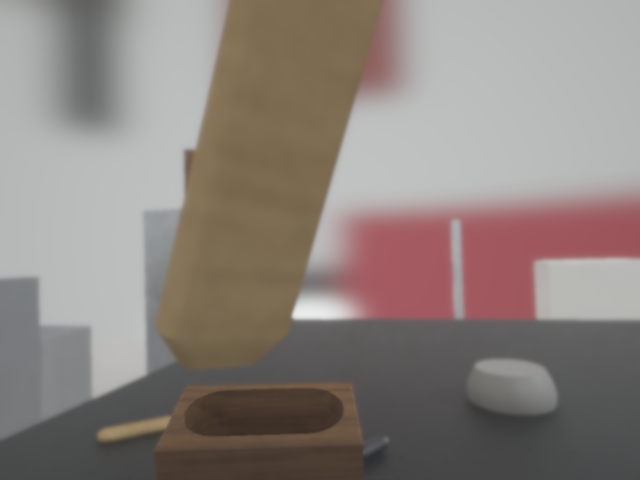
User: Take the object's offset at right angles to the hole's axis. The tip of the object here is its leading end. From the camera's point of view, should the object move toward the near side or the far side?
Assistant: Toward the far side.

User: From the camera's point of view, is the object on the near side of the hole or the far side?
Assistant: The near side.

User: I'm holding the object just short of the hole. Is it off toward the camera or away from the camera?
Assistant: It's off toward the camera.

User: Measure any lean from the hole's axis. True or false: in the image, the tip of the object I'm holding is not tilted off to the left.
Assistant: False

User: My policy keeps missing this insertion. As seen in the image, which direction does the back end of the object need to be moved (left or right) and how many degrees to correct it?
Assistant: Left, 16.7 degrees

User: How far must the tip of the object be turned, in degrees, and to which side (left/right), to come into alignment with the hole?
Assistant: 16.7 degrees, right

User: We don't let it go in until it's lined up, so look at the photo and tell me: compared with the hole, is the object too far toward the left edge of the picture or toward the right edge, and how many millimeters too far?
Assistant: Toward the left edge, 5.0 mm

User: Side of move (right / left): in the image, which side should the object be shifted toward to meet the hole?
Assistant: Right

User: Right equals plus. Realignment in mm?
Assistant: 5.0 mm

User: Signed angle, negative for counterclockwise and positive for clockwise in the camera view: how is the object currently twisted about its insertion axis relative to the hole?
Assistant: -35.3°

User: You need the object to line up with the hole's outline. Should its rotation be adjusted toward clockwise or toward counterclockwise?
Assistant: It should be adjusted toward clockwise.

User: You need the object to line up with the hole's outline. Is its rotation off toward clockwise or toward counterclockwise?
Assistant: It's off toward counterclockwise.
